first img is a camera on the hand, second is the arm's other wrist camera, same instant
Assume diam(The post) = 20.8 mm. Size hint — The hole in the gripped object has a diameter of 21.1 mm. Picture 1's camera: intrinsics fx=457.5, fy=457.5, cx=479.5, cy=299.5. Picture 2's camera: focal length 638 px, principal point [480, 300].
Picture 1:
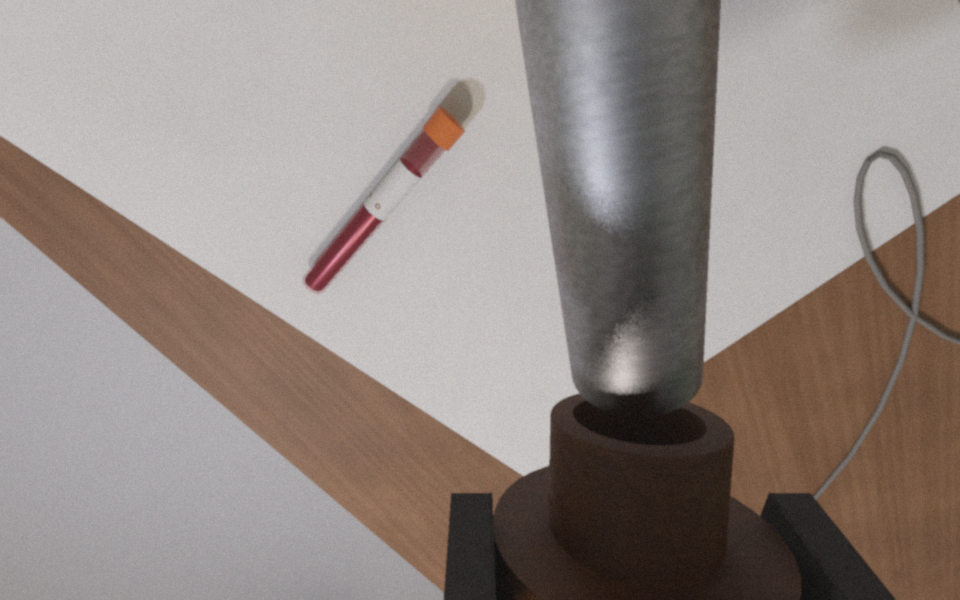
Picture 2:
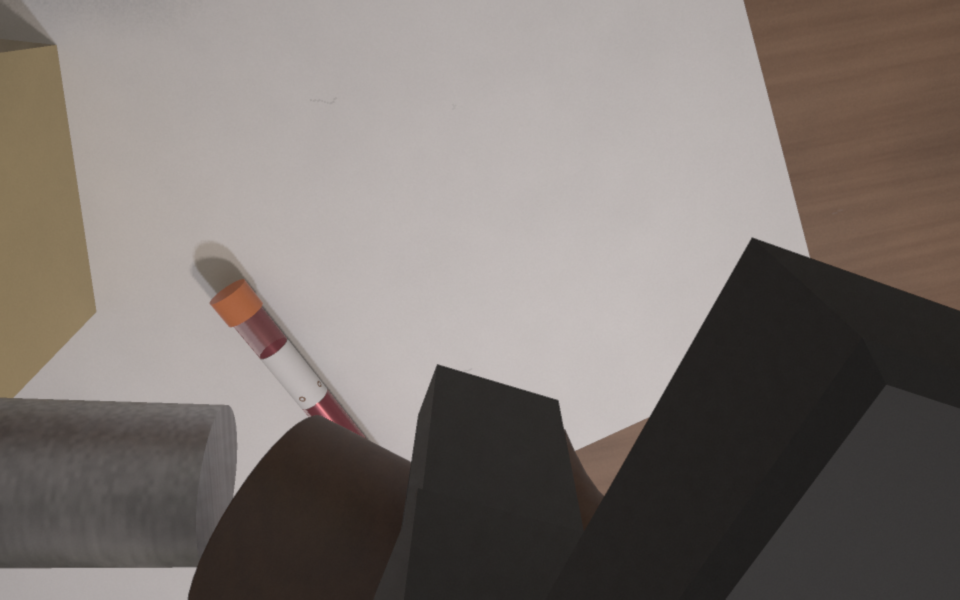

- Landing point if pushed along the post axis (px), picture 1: [635, 388]
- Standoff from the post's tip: 6.5 mm
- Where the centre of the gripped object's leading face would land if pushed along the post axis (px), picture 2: [210, 514]
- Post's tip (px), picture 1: [634, 369]
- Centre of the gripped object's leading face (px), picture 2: [263, 514]
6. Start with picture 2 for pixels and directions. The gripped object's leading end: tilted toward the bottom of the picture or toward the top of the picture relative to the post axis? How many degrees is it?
Up, 25.5 degrees
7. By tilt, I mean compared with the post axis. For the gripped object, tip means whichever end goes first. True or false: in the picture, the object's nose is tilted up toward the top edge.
True
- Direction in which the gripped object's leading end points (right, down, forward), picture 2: [-0.90, -0.42, 0.14]
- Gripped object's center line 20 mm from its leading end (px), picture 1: [631, 528]
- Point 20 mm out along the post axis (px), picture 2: [370, 485]
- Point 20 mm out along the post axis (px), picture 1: [638, 448]
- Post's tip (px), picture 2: [219, 483]
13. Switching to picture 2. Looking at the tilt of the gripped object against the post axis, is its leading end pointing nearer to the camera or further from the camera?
Further
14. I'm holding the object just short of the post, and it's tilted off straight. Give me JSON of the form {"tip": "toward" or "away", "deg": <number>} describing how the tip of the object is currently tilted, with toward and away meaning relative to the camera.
{"tip": "away", "deg": 9.6}
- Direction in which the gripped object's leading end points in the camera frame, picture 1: [0.00, -0.99, -0.13]
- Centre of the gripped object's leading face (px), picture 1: [636, 417]
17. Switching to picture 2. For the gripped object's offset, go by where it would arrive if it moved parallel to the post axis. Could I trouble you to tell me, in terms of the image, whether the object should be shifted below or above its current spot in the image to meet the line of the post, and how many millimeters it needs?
Above, 3.9 mm
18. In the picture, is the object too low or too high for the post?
It's too low in the picture.
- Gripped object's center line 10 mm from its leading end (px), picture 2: [330, 550]
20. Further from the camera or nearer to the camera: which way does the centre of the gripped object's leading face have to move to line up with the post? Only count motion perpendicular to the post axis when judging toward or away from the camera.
Further
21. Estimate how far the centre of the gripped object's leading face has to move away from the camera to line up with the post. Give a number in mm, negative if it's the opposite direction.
2.3
